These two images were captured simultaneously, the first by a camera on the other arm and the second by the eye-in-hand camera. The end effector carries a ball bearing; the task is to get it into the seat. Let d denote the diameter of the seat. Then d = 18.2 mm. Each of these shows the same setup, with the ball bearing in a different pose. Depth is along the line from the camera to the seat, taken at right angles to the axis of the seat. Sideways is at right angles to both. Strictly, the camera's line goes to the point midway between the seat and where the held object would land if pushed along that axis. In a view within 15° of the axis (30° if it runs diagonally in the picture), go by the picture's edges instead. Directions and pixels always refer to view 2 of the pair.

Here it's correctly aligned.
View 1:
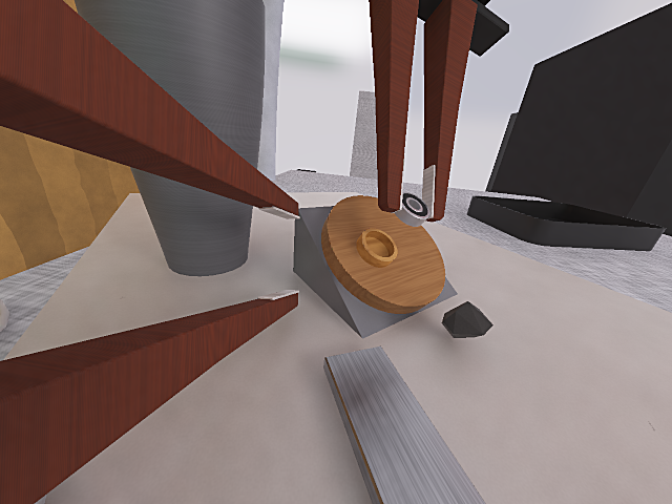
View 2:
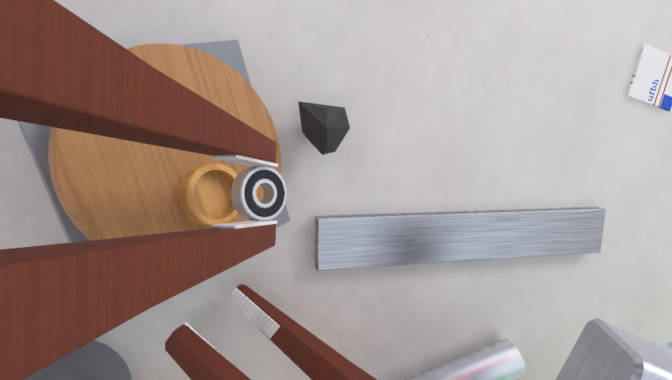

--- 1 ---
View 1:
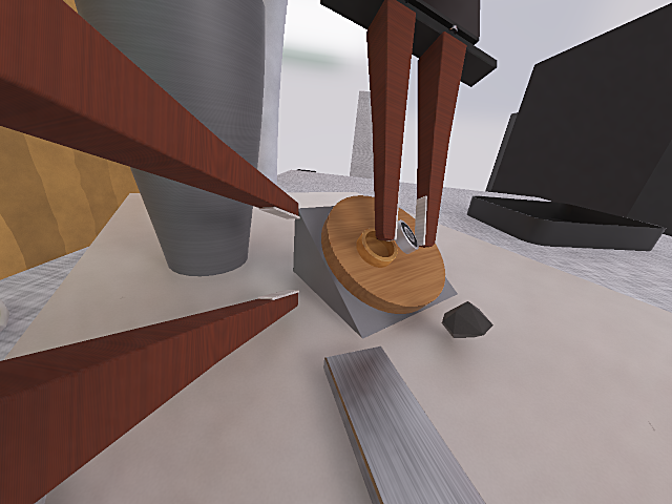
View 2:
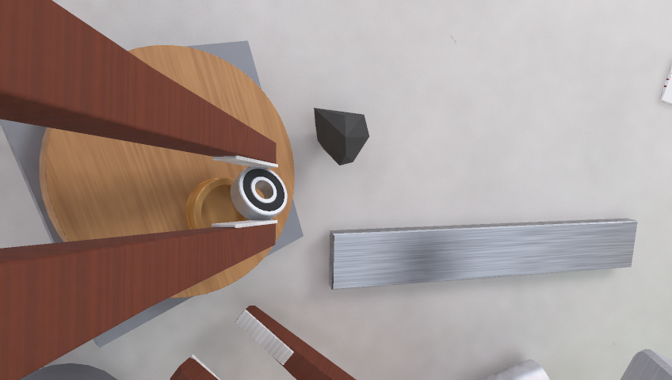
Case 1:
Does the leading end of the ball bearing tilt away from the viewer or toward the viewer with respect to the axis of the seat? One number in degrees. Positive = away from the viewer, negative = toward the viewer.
+2
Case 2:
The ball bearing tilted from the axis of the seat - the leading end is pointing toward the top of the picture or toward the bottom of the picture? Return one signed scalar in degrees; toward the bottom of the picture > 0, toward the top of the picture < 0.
+24
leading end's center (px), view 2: (255, 197)
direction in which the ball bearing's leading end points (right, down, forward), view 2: [-0.62, 0.43, 0.66]

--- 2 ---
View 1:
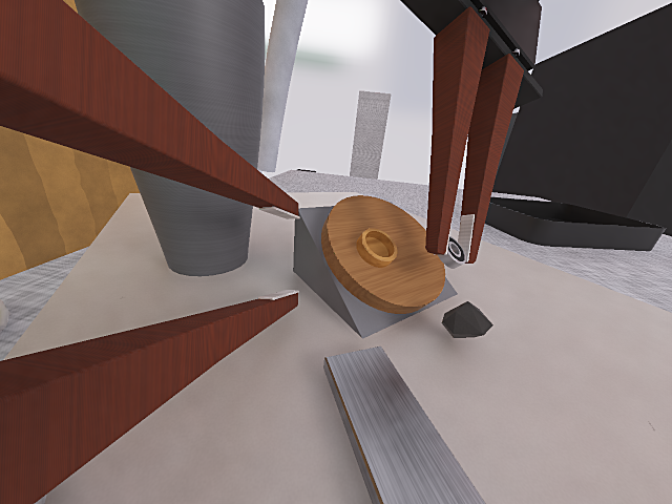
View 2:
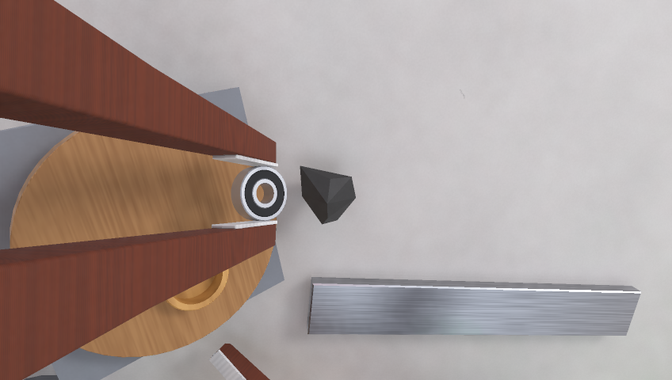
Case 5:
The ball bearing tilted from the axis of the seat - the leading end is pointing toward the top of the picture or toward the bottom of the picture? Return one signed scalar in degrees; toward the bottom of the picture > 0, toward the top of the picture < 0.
+9
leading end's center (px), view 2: (255, 193)
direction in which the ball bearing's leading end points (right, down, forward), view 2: [-0.70, 0.02, 0.72]

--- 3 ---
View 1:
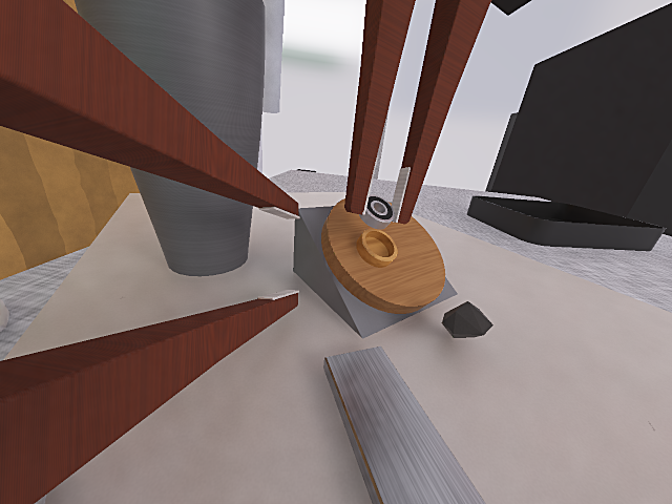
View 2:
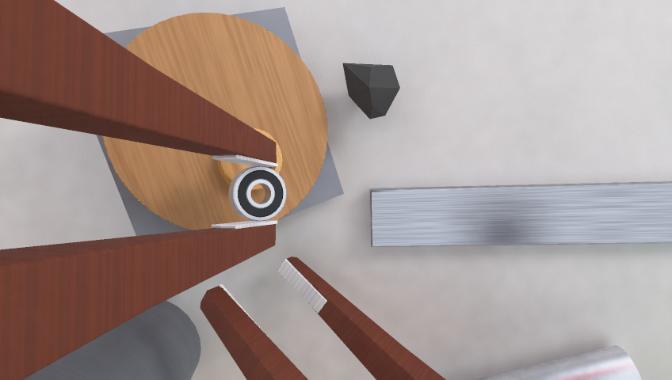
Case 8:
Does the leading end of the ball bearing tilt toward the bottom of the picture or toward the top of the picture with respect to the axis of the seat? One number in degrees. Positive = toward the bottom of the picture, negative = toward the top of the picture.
-1
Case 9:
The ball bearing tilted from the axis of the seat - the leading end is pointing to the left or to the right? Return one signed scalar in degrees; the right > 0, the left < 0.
-2
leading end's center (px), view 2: (255, 193)
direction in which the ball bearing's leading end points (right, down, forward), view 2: [-0.48, 0.00, 0.87]

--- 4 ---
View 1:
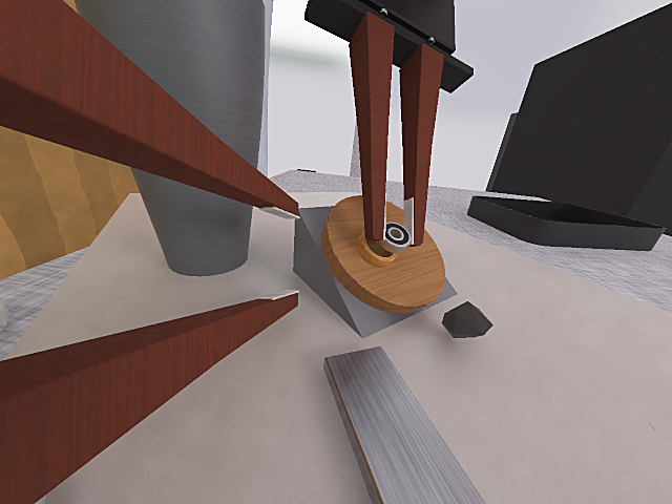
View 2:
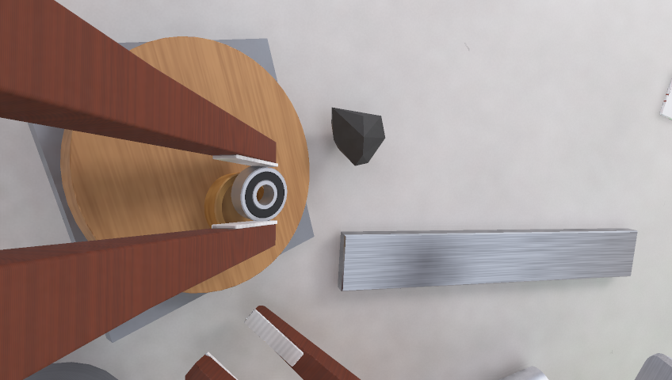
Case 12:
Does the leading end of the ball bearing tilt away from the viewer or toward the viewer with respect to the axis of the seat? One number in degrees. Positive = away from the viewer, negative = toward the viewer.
+1
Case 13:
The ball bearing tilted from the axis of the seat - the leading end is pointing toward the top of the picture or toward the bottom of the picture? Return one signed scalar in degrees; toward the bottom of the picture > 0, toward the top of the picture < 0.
-9
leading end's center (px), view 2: (255, 192)
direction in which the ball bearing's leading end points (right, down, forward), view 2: [-0.70, -0.14, 0.70]
